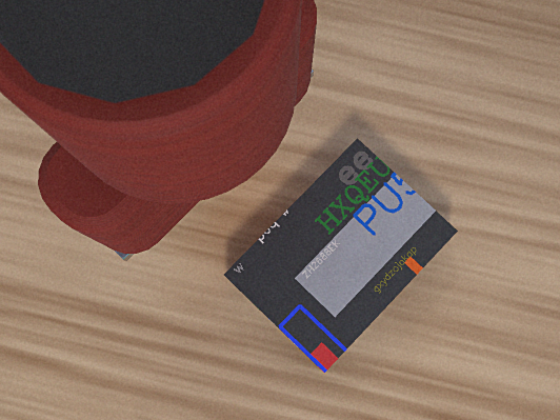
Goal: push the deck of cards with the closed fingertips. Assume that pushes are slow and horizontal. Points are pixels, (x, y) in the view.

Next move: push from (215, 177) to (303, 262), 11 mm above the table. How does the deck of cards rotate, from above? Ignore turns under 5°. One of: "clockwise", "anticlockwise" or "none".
anticlockwise
